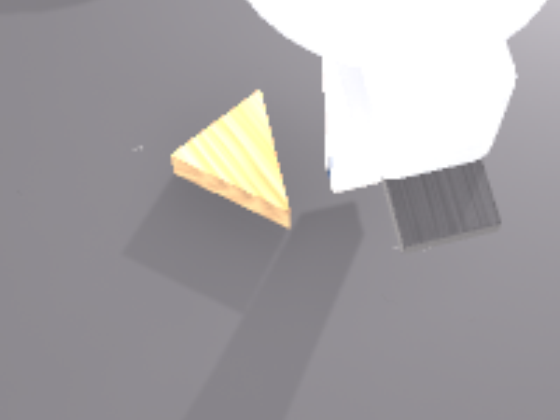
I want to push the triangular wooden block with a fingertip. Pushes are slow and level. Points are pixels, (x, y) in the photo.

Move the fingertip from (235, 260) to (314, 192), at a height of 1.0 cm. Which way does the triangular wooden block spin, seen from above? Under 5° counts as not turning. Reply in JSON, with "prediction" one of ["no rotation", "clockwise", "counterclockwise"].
{"prediction": "counterclockwise"}
